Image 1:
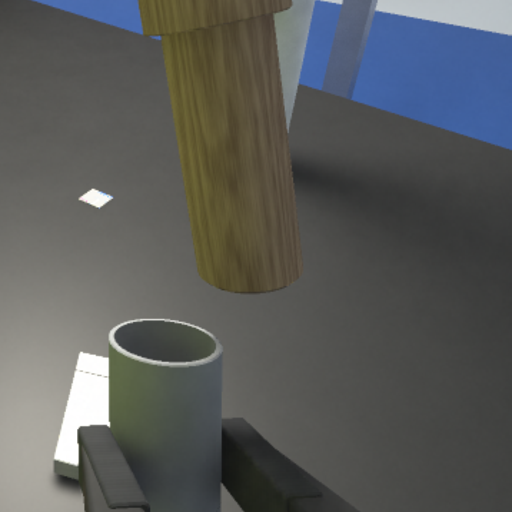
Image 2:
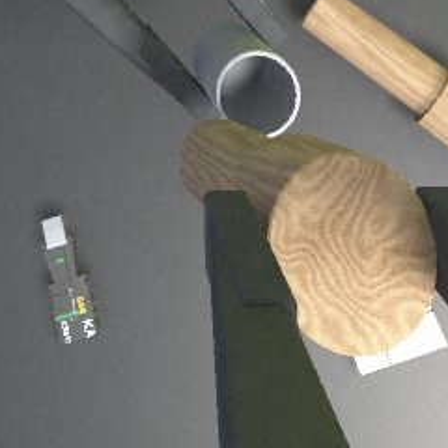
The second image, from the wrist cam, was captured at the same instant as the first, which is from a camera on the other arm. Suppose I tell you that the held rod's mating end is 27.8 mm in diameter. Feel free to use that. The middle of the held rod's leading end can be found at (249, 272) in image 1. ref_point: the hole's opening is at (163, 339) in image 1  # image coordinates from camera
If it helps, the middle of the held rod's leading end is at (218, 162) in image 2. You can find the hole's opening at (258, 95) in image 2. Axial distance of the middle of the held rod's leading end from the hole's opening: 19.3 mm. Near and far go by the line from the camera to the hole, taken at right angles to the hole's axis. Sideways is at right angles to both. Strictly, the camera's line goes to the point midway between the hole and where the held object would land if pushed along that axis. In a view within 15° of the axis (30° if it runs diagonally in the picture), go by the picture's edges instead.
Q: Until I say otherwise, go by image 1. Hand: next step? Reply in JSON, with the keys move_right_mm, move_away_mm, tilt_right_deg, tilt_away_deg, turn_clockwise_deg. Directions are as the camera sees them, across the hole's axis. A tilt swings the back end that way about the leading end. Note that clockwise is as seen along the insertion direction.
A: {"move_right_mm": -23.0, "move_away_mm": -9.2, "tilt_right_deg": 8, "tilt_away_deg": 10, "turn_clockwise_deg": 0}
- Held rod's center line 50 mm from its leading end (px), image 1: (225, 103)
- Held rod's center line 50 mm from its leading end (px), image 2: (268, 195)
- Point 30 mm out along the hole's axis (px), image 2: (282, 124)
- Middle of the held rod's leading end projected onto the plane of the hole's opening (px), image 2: (207, 140)
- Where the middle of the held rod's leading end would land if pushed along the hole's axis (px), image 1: (248, 337)
